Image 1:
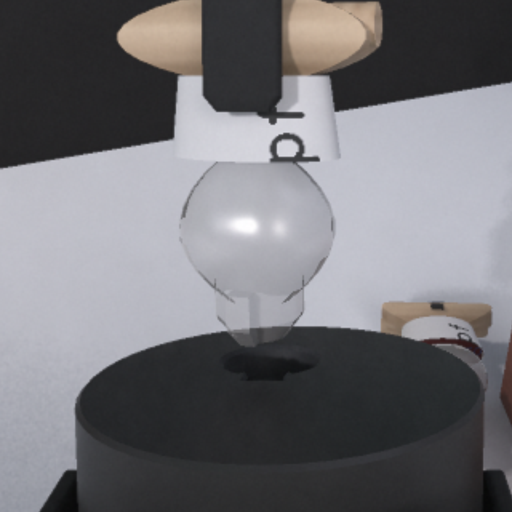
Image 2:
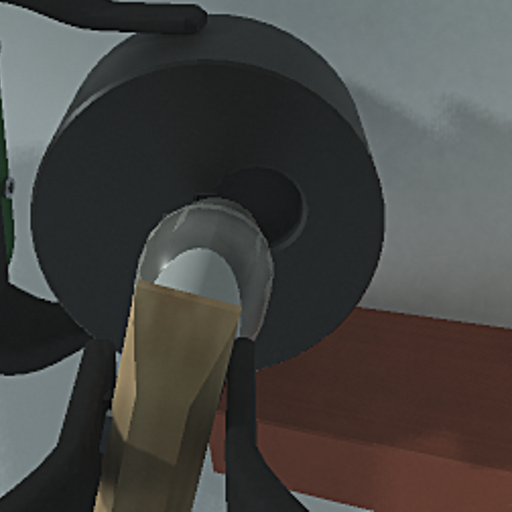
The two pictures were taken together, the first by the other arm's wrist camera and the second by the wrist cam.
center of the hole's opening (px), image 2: (257, 211)
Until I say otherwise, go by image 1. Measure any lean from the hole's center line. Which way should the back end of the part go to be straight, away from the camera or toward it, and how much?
Away from the camera, 7 degrees.
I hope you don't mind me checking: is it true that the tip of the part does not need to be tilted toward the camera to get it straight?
No
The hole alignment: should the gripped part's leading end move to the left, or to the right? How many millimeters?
1.6 mm right
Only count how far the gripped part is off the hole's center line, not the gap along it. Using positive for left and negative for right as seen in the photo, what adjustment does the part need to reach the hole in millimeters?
-1.6 mm
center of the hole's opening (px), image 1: (271, 359)
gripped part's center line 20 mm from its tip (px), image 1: (257, 208)
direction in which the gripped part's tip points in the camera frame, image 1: [0.00, 0.98, 0.21]
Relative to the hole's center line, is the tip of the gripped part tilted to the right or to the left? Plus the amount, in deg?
1 degree right
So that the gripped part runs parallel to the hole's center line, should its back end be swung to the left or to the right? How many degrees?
1 degree right
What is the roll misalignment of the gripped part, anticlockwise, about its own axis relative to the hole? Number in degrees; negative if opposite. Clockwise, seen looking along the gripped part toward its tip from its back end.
-13
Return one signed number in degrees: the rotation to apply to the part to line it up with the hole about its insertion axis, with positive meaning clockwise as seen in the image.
-13
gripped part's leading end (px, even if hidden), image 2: (221, 225)
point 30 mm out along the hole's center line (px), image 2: (259, 320)
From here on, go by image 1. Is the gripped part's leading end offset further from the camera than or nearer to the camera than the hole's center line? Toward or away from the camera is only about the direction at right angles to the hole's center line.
nearer
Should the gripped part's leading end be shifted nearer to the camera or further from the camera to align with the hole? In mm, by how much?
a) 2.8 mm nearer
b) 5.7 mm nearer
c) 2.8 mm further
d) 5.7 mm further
d
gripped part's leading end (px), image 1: (261, 332)
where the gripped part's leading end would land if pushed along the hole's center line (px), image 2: (222, 207)
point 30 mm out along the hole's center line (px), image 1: (269, 180)
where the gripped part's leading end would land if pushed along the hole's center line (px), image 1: (261, 370)
